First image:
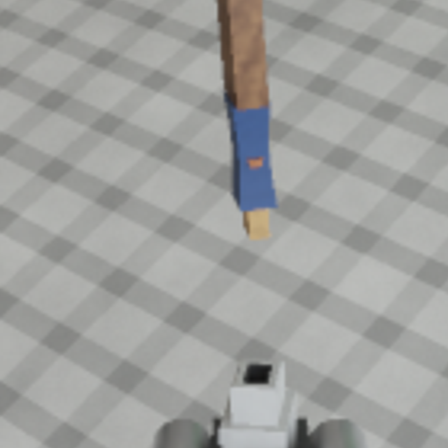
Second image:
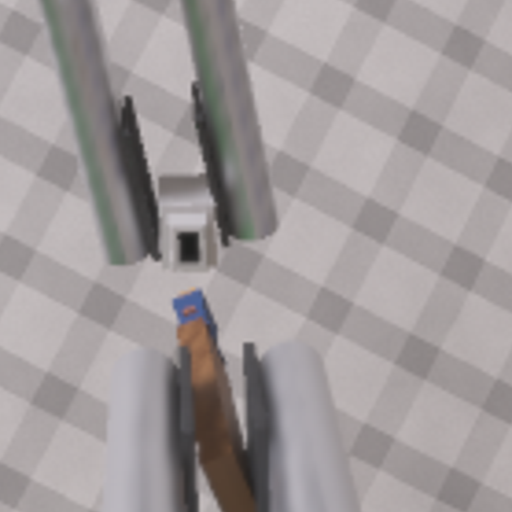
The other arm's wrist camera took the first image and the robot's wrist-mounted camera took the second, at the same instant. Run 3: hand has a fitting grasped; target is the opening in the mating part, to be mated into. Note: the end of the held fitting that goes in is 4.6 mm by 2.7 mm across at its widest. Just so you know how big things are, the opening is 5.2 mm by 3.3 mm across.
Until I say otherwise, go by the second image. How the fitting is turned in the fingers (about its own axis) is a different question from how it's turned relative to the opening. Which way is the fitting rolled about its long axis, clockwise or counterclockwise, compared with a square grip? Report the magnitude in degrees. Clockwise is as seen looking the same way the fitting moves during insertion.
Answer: Unclear from this view: probably between 10 degrees counterclockwise and 43 degrees counterclockwise. A closer look or another angle would help.

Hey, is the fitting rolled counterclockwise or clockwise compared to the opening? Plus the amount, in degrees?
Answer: Unclear from this view: somewhere between 9 degrees clockwise and 23 degrees counterclockwise. I'd look again from closer, or from another side.

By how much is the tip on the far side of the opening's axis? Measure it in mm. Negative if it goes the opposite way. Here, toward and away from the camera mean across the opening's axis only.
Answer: 1.9

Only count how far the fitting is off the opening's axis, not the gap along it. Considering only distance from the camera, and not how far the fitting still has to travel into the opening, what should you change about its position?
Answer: Move it closer to the camera

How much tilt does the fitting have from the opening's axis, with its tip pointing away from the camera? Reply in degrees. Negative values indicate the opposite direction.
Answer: -1

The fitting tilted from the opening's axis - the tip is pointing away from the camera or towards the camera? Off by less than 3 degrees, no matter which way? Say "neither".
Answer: neither
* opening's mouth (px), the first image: [257, 373]
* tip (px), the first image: [256, 233]
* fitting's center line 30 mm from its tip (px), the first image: [239, 11]
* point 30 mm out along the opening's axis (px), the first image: [253, 170]
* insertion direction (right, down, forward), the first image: [0.03, 0.89, 0.46]
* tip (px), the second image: [192, 302]
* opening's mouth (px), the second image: [188, 248]
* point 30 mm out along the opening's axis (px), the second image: [193, 314]
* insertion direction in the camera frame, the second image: [-0.03, -0.29, 0.96]
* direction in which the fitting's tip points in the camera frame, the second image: [-0.09, -0.30, 0.95]
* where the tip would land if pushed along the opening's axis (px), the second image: [189, 258]
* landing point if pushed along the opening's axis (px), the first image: [259, 367]
